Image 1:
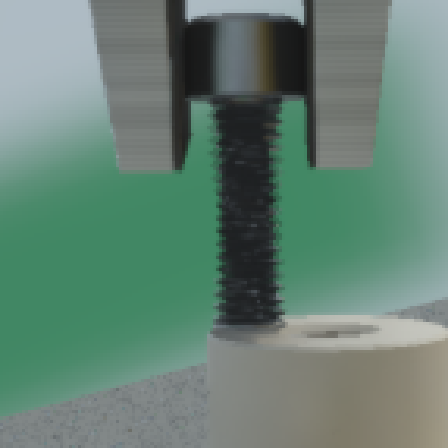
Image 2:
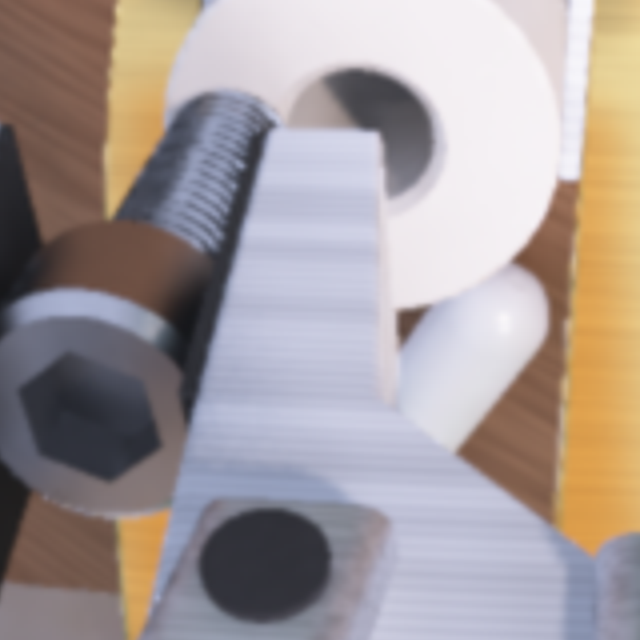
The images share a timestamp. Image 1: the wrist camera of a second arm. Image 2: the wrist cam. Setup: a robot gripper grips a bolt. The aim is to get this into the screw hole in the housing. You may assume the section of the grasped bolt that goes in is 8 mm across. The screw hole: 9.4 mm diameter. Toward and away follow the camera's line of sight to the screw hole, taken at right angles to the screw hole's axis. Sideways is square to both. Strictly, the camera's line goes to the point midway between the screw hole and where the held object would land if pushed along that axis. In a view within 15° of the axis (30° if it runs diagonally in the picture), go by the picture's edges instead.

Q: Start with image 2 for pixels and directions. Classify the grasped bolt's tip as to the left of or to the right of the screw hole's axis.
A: Left
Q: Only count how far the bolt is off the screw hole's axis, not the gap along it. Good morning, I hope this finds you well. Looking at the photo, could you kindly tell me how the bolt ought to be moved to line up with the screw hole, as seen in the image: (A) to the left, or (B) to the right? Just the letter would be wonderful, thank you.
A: B
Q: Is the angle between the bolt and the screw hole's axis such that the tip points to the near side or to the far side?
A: Far side
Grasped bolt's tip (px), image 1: [249, 328]
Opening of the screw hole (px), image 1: [327, 329]
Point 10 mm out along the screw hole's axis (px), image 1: [326, 231]
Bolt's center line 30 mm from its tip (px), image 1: [244, 30]
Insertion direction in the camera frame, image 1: [0.01, 0.99, 0.11]
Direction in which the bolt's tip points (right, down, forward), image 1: [0.02, 1.00, 0.06]
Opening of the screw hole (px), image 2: [358, 143]
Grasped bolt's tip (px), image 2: [231, 145]
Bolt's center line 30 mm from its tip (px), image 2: [95, 407]
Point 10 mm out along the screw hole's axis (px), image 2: [333, 222]
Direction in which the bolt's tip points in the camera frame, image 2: [0.00, -0.41, 0.91]
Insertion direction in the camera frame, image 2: [0.00, -0.45, 0.89]
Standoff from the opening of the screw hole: 0.3 mm
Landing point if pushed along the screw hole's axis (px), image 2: [232, 142]
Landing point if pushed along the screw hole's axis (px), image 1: [250, 331]
